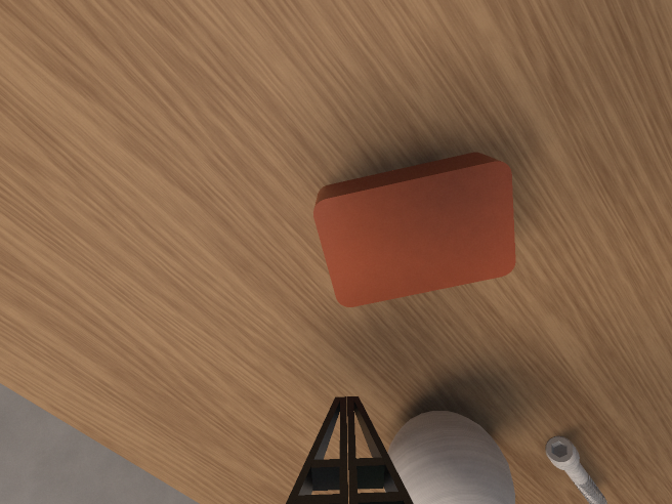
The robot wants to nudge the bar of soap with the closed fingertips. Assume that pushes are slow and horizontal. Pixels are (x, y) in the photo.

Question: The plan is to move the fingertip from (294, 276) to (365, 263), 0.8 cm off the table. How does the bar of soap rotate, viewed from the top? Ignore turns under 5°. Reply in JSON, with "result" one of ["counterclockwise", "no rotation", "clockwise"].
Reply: {"result": "counterclockwise"}
